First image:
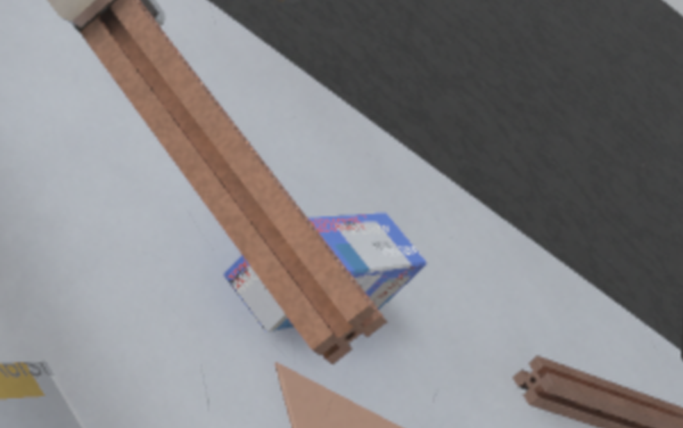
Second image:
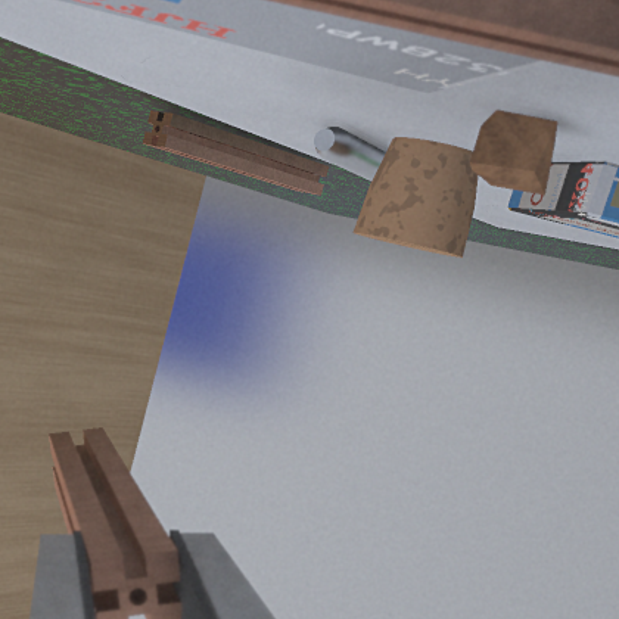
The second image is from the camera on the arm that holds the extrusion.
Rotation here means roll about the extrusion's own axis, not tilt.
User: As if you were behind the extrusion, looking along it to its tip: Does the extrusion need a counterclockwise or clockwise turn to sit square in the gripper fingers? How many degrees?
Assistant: 6° clockwise
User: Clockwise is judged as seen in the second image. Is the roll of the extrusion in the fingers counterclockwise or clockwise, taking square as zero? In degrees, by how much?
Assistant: 6° counterclockwise
